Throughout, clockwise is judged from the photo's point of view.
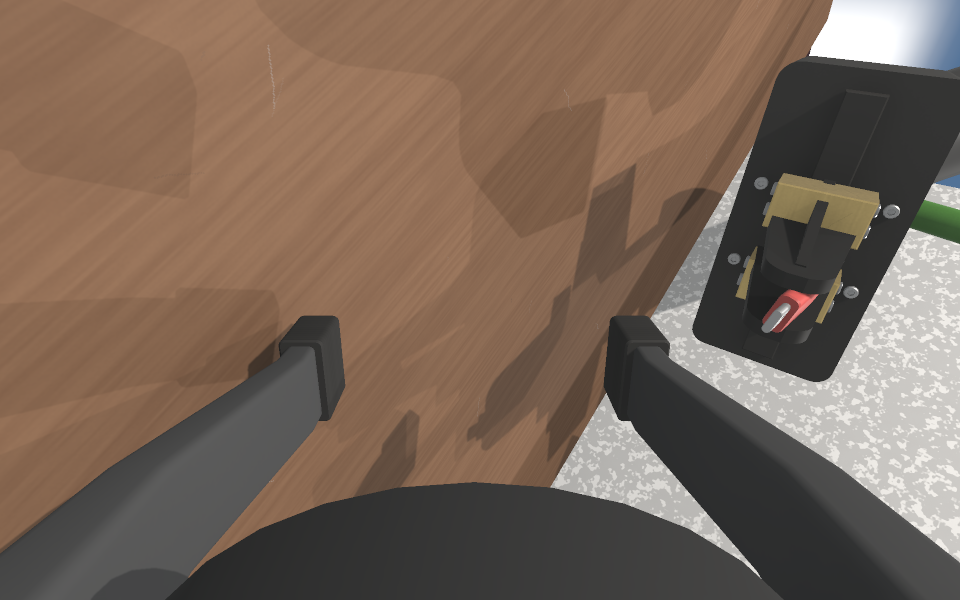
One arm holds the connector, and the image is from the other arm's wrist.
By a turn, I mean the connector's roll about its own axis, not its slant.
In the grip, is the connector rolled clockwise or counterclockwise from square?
Clockwise

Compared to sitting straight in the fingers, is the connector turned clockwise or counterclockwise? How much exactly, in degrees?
Clockwise, 12.4°
